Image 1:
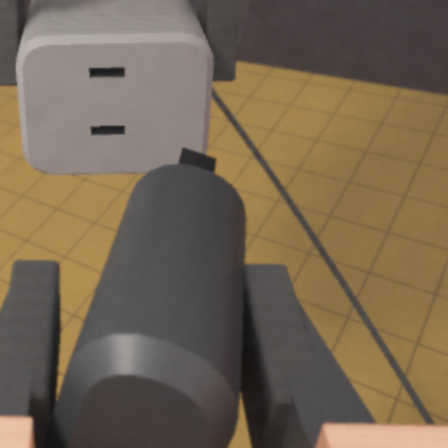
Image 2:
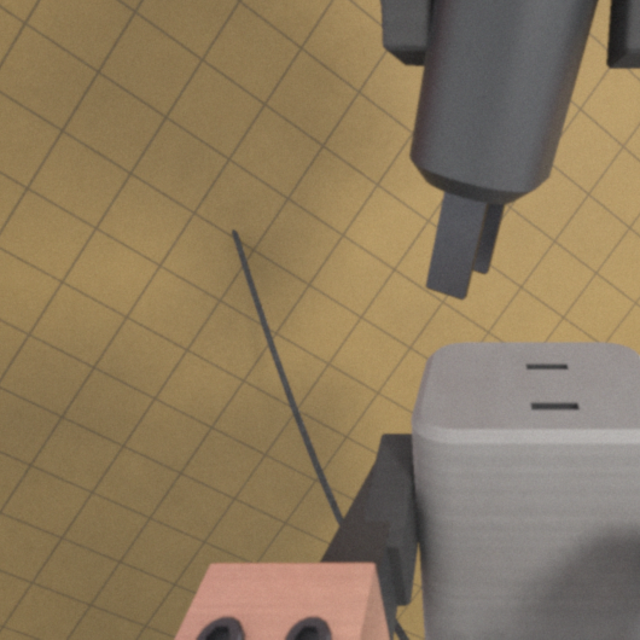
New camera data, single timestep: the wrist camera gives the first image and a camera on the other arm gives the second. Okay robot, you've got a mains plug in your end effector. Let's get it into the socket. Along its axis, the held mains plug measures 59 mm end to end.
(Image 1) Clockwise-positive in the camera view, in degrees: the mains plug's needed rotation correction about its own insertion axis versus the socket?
-15°
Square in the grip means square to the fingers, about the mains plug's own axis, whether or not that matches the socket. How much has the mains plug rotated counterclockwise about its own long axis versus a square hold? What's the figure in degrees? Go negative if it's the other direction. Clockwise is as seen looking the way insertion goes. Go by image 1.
-13
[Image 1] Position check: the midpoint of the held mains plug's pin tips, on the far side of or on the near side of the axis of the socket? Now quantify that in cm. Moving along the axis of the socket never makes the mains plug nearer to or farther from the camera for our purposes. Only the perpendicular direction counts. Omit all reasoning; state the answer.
Far side, 1.23 cm
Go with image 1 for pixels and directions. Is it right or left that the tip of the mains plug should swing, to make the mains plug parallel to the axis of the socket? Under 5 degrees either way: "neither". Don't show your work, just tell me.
Left
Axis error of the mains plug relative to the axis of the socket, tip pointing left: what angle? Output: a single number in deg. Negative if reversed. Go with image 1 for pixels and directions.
-12
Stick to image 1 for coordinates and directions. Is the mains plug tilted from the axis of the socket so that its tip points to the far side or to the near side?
Far side
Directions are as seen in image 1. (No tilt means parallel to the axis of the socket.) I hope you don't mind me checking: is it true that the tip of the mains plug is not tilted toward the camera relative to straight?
Yes
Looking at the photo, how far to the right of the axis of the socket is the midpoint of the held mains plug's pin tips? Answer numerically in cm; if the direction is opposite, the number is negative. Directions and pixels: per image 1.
1.28
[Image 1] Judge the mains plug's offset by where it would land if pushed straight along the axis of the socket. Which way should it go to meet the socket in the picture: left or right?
Left
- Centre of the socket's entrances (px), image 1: (107, 102)
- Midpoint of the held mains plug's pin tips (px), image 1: (188, 184)
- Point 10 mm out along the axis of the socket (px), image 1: (108, 127)
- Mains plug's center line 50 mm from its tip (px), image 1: (144, 391)
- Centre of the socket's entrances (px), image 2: (550, 385)
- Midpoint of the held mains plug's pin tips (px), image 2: (458, 280)
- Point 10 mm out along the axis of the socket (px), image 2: (553, 324)
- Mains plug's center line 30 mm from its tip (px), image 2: (502, 86)
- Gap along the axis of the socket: 1.36 cm
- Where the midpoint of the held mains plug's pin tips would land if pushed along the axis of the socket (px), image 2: (460, 356)
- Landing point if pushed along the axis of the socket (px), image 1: (179, 146)
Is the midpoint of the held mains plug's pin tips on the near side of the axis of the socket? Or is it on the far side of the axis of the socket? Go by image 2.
Far side
